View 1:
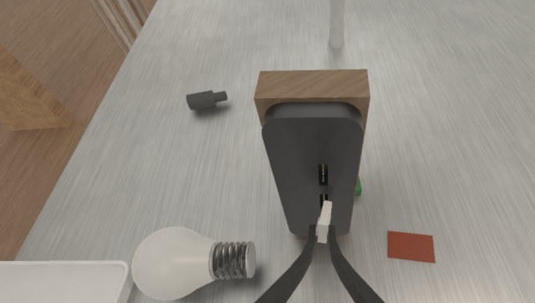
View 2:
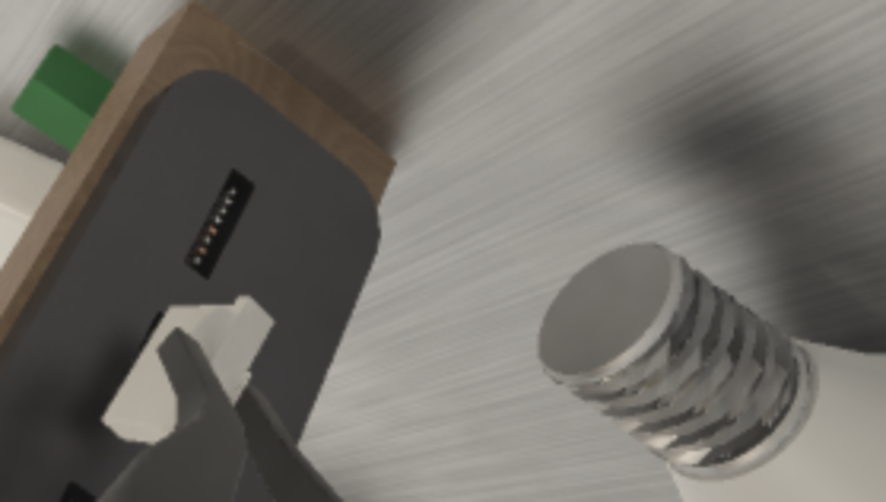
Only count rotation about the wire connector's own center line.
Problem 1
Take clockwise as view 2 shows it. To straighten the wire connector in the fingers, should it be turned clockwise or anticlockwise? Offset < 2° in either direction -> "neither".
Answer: neither
